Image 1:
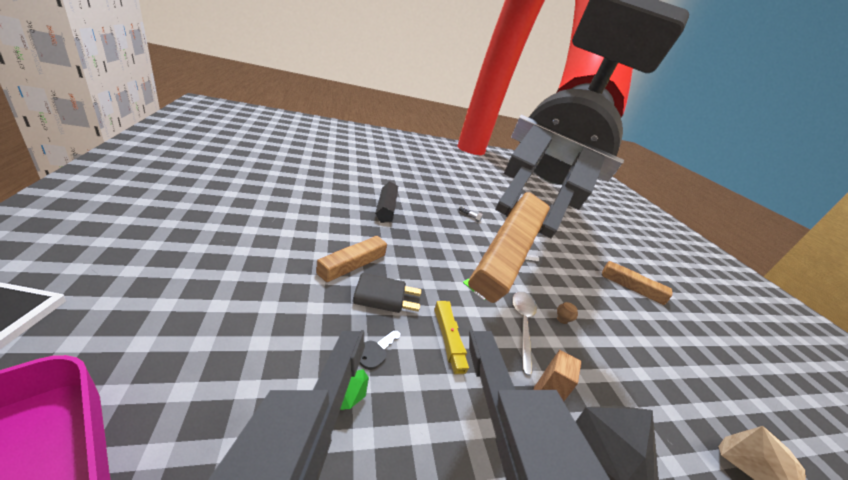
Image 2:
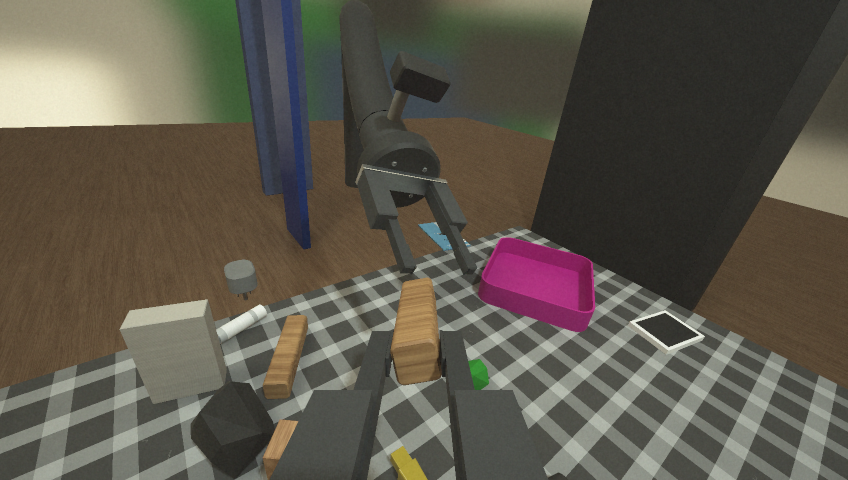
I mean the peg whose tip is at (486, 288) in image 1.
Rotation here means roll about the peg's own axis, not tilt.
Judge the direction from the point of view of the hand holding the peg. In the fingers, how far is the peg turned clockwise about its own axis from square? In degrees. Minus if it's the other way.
-10.7
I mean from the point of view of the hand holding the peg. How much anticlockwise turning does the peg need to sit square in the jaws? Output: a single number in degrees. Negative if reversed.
-10.7
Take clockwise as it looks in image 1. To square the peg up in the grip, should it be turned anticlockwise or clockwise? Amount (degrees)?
Anticlockwise, 10.7°
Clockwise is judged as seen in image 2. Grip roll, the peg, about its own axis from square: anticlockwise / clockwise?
Anticlockwise
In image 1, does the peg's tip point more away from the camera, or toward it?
Toward
